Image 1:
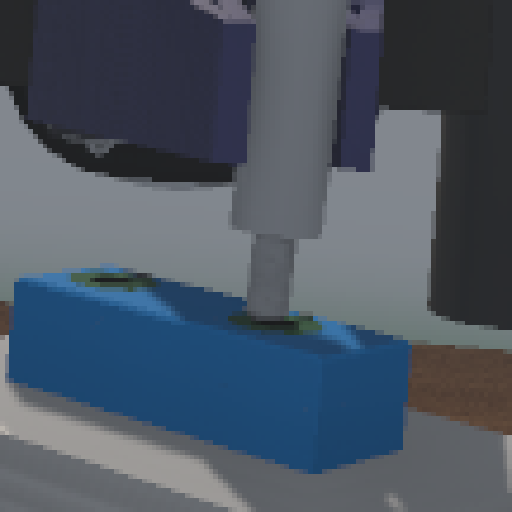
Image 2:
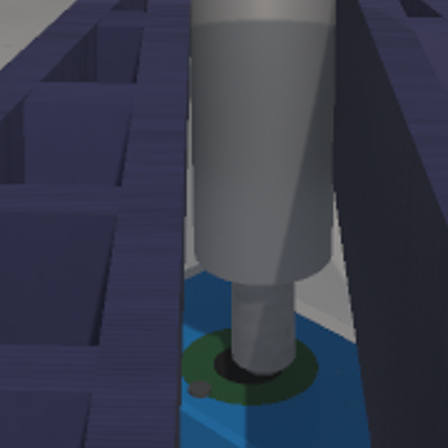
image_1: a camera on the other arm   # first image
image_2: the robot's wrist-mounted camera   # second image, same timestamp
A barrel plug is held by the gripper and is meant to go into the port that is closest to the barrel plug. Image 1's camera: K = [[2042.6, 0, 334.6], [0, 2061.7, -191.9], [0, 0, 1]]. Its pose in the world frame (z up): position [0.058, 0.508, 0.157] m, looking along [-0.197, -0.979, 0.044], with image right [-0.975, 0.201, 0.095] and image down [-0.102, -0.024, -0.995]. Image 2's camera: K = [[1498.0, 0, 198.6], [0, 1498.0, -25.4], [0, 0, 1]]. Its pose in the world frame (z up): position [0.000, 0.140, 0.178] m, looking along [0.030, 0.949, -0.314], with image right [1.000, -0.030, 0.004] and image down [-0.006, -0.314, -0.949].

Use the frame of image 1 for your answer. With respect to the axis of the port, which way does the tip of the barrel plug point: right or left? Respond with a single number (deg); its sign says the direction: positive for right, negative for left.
-1
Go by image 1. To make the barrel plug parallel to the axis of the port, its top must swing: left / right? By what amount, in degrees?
1° left
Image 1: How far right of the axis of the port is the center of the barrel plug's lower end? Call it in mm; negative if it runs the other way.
-1
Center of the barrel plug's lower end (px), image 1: [265, 318]
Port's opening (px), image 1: [275, 322]
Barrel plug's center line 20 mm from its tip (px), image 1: [284, 157]
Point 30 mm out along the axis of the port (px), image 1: [298, 81]
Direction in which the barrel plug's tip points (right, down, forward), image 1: [-0.12, 0.99, -0.05]
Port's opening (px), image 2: [248, 364]
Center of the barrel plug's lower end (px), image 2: [263, 362]
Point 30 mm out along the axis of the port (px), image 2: [254, 44]
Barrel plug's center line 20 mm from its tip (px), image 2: [262, 153]
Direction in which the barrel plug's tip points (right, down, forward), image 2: [0.02, 0.95, 0.31]
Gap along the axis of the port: 0 mm
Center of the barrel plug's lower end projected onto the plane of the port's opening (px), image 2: [263, 366]
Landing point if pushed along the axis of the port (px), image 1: [265, 321]
